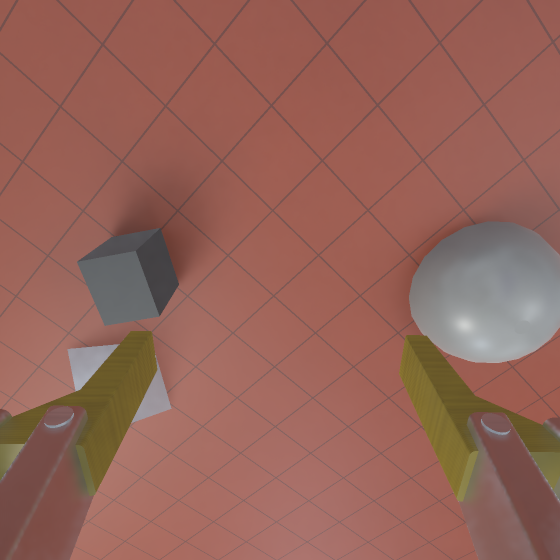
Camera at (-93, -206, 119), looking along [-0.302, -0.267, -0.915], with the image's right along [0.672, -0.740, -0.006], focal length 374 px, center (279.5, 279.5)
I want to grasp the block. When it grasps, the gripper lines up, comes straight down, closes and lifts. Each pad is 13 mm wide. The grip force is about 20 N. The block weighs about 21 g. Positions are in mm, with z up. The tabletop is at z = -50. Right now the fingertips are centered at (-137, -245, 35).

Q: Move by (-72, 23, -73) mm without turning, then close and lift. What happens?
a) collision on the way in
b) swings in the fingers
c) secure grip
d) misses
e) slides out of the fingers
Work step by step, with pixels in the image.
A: Open fingertips: (77, 329) and (212, 332)
Their height above the table: 12 mm
Way in: clear.
Between the pads: nothing. They close 8 mm to the side of it.
Answer: d

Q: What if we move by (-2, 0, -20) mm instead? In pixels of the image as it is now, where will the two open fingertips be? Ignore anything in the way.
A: (171, 317) and (379, 321)

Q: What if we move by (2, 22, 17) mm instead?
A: (48, 333) and (364, 338)
